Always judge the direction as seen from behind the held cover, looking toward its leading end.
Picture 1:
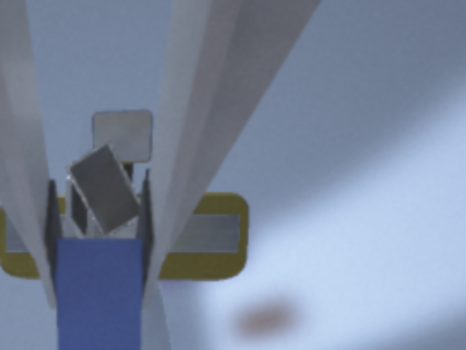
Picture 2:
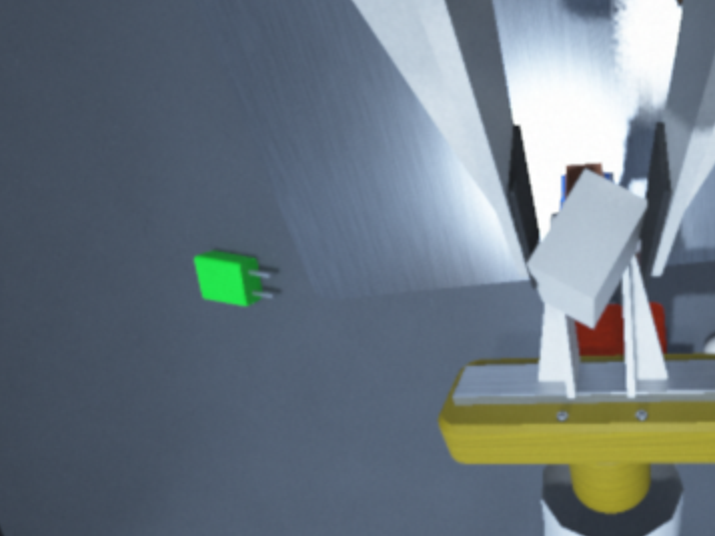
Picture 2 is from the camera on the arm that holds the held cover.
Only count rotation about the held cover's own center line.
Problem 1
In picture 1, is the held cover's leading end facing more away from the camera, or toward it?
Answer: toward

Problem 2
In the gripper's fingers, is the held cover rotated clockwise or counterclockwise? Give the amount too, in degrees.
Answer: clockwise, 29°
